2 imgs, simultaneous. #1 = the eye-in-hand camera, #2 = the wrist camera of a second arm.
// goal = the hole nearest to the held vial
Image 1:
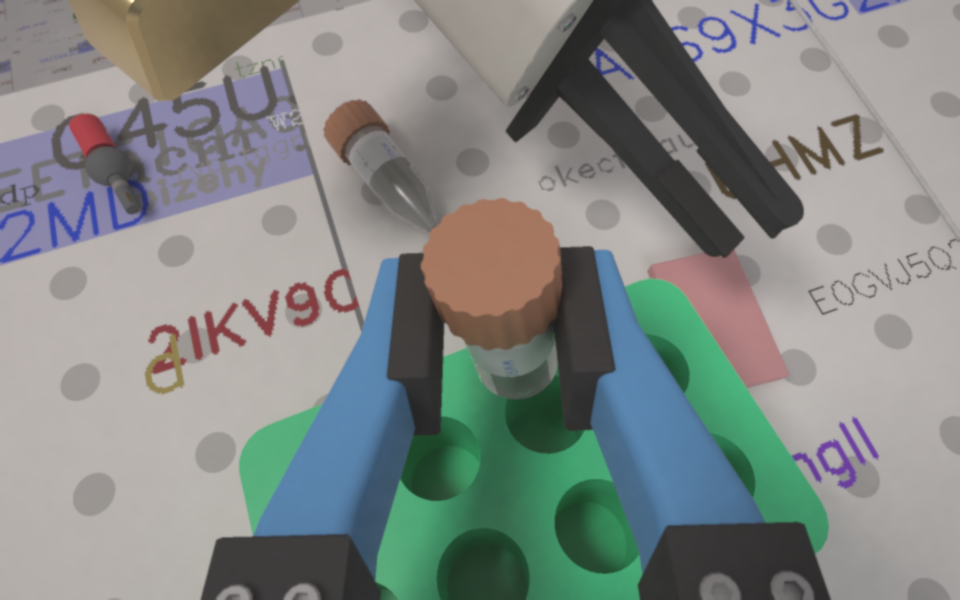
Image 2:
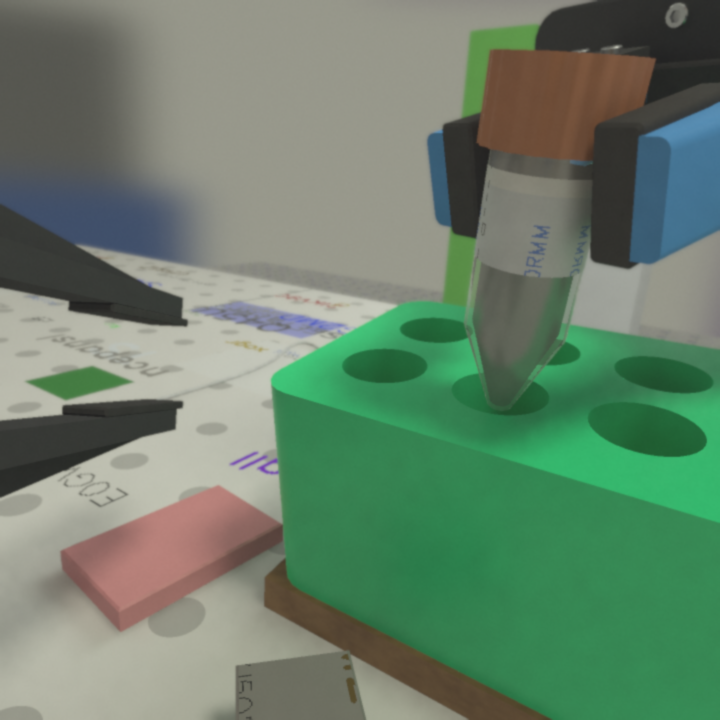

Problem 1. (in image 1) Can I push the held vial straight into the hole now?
No. Tilt the held vial's back end 6.3° right, pivoting on its leading end. Move the held vial 6.1 mm right and 5.5 mm toward the camera. Then guide it straight in.
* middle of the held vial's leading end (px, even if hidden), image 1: [523, 386]
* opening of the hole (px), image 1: [546, 412]
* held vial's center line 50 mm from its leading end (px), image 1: [497, 285]
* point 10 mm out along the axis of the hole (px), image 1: [548, 398]
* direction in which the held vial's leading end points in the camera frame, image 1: [0.15, 0.48, 0.87]
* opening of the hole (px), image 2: [499, 392]
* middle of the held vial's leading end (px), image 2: [499, 404]
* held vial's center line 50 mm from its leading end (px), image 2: [554, 129]
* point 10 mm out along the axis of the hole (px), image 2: [504, 348]
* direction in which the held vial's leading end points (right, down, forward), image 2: [-0.06, 0.88, 0.48]
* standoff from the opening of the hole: 1.4 mm
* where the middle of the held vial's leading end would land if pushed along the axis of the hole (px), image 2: [498, 410]
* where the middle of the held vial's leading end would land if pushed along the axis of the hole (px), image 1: [523, 388]
